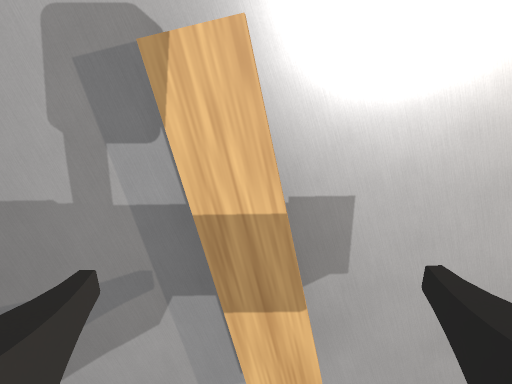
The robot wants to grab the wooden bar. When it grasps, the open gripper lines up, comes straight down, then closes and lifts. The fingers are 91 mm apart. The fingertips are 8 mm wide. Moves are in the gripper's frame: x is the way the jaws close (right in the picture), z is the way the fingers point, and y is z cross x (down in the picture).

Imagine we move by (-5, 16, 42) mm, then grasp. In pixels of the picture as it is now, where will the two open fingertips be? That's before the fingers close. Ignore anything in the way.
(132, 249) and (361, 245)

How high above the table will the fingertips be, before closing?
11 mm

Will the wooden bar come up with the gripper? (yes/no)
yes

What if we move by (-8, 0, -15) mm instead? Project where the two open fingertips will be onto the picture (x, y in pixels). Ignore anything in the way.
(43, 318) and (417, 314)

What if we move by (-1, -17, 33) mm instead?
(123, 181) and (390, 177)

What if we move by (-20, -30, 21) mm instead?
(38, 155) and (342, 150)

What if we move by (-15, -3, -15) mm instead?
(9, 306) and (386, 301)

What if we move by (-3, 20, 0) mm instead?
(100, 336) and (402, 333)

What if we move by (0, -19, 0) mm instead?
(85, 219) and (434, 214)
